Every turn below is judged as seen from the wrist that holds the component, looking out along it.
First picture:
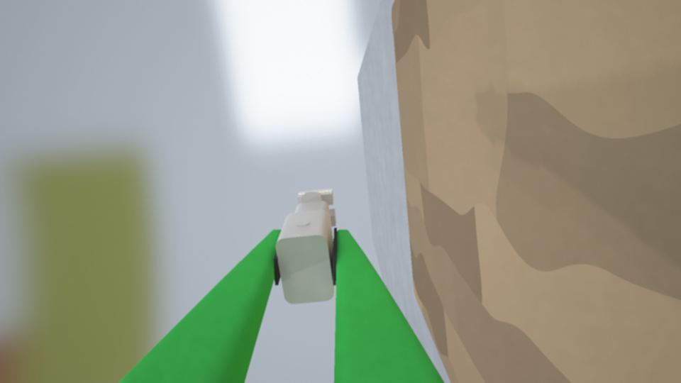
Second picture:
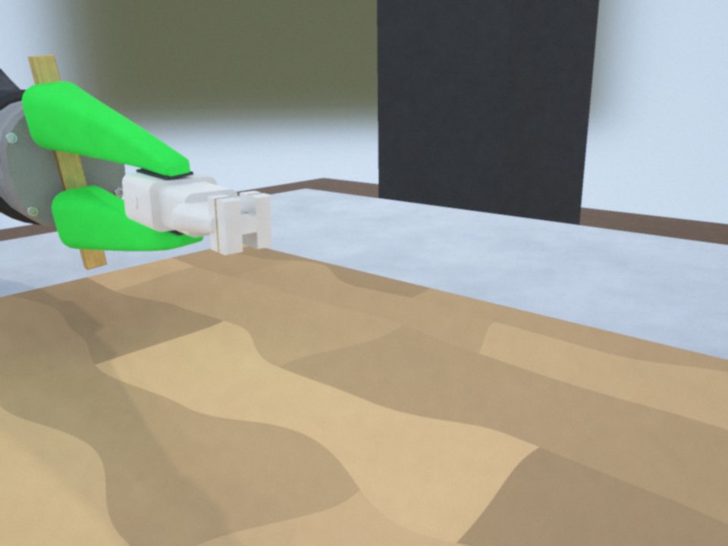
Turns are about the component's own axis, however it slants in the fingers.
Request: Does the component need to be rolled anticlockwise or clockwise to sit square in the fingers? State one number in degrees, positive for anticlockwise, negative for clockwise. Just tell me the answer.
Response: -7
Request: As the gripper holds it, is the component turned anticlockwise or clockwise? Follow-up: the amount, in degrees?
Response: anticlockwise, 7°
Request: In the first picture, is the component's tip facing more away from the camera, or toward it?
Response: away
